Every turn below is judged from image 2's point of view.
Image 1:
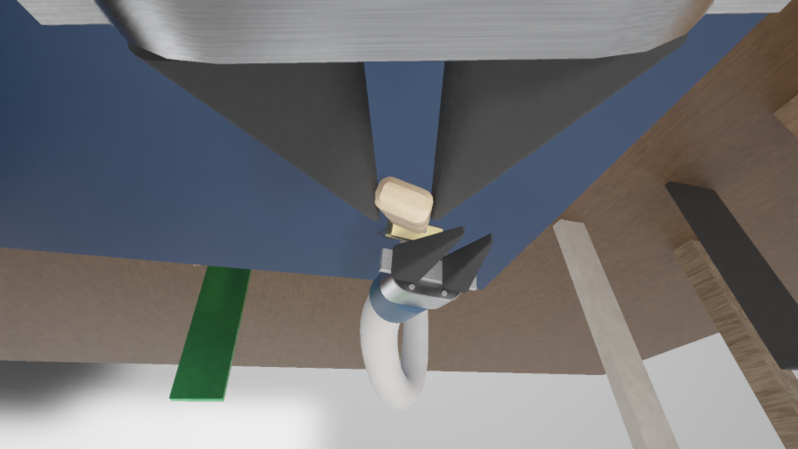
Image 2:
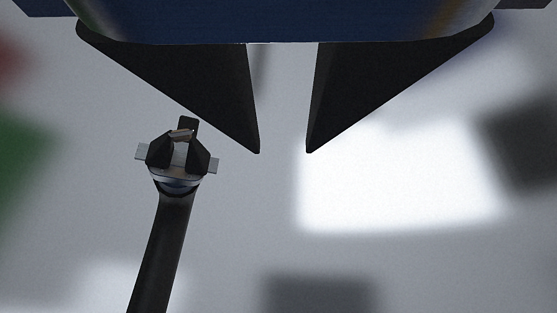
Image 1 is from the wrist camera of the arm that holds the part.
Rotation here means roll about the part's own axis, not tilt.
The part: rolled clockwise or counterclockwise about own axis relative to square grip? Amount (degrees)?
counterclockwise, 23°
